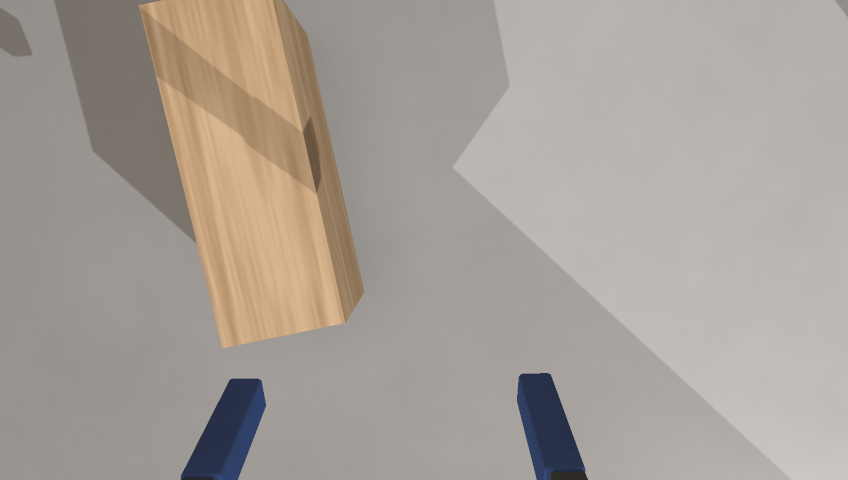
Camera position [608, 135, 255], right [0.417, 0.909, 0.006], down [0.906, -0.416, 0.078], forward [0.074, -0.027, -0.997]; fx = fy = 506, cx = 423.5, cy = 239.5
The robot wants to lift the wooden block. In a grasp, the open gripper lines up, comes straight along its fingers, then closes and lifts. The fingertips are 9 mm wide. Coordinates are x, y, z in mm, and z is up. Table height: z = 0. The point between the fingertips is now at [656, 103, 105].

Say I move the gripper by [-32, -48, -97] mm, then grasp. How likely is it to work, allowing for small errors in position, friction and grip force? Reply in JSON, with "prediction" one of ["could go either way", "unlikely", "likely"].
{"prediction": "could go either way"}
